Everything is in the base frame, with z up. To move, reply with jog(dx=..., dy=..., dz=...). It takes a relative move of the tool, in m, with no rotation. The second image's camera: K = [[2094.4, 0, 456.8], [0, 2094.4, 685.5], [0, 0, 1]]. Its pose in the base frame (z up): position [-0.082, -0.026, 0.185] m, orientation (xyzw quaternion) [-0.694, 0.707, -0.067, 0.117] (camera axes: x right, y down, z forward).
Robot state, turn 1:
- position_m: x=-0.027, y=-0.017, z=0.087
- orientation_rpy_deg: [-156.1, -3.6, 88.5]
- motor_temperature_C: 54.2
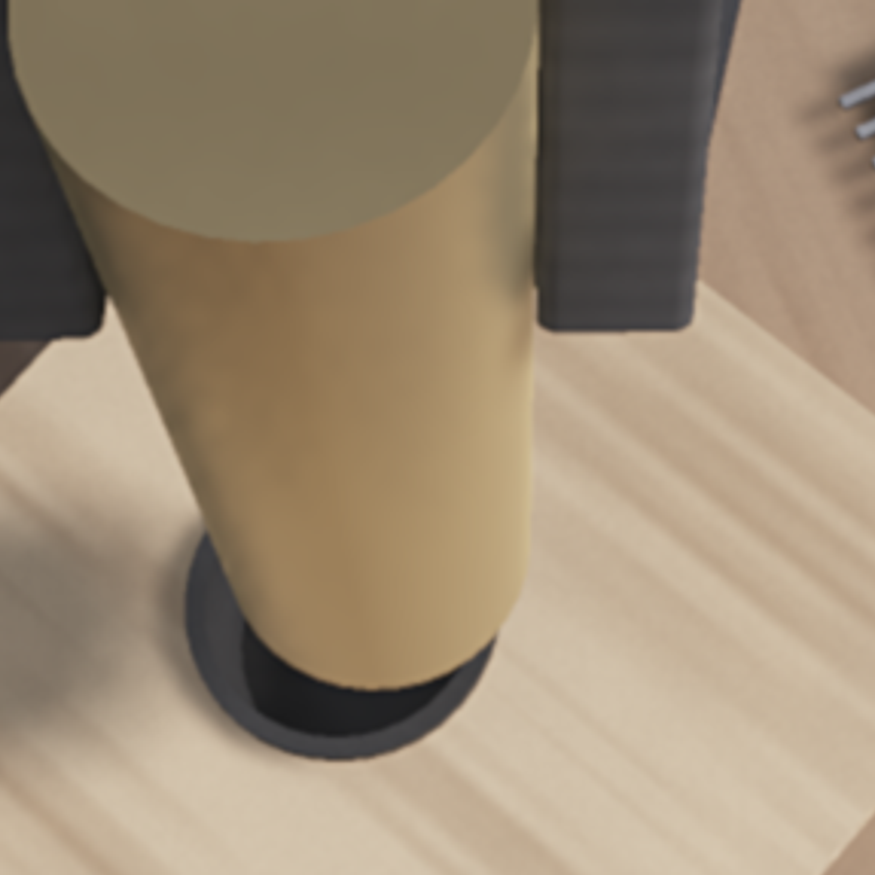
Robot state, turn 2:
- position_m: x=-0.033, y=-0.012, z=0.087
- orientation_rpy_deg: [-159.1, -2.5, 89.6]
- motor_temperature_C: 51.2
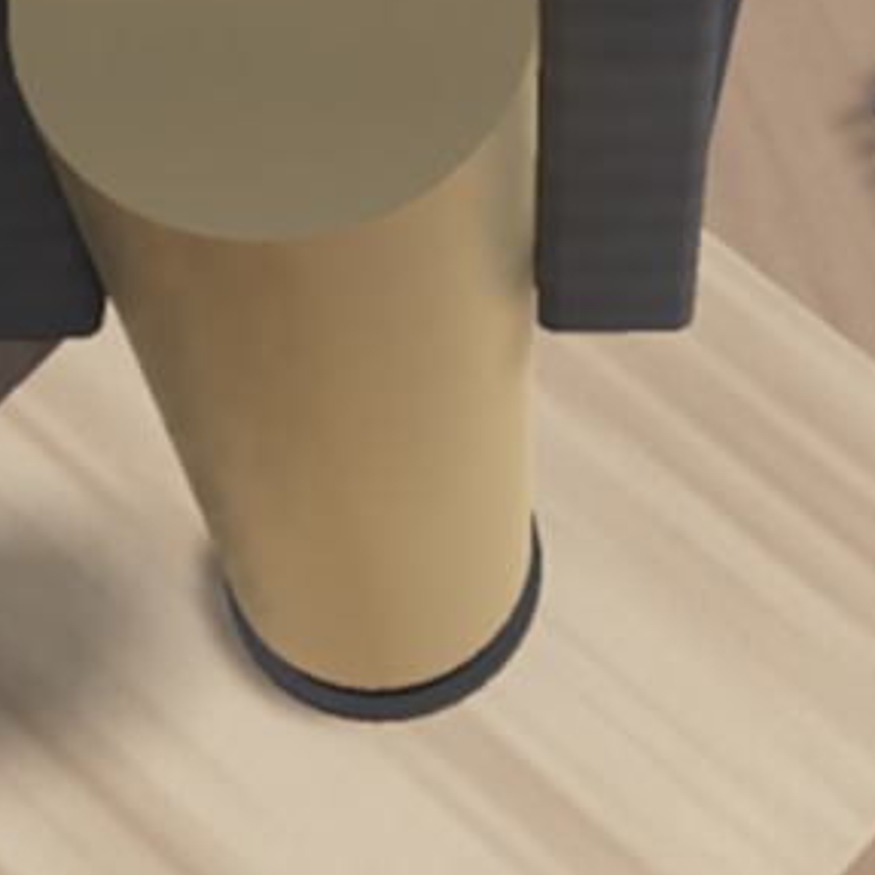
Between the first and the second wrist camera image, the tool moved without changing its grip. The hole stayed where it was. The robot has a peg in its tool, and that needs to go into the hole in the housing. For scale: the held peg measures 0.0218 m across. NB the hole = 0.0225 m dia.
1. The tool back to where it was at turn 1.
jog(dx=0.006, dy=-0.005, dz=0.000)

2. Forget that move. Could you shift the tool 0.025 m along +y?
jog(dx=0.000, dy=0.025, dz=0.000)
